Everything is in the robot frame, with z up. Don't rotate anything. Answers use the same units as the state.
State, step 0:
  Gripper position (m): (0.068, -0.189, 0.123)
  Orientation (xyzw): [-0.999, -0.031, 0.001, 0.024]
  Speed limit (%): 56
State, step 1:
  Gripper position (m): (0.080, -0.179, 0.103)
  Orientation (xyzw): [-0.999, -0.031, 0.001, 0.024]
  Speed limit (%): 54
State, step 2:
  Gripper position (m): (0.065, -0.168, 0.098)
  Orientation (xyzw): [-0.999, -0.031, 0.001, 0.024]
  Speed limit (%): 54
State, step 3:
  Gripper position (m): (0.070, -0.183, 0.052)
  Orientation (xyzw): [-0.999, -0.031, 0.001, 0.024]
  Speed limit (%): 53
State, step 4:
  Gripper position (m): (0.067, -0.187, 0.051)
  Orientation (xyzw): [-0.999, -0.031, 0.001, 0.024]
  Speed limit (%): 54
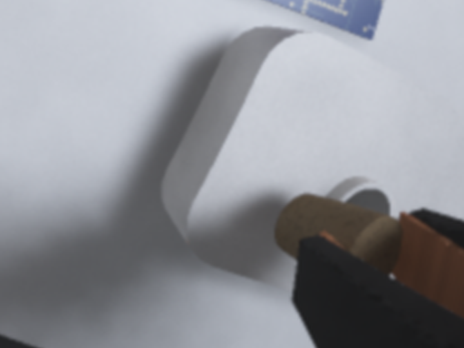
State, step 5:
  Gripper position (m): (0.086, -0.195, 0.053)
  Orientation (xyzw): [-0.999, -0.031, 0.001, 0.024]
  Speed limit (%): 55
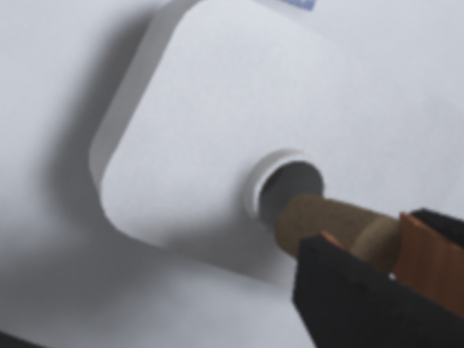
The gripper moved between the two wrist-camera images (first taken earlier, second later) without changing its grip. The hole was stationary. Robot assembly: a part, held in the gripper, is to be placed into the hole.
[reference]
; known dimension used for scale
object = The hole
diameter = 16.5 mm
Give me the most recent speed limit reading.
55%
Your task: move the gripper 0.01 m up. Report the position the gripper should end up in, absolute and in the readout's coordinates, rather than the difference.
(0.086, -0.195, 0.063)
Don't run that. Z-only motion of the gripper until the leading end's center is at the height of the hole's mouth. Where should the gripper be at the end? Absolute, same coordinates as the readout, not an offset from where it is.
(0.086, -0.195, 0.048)
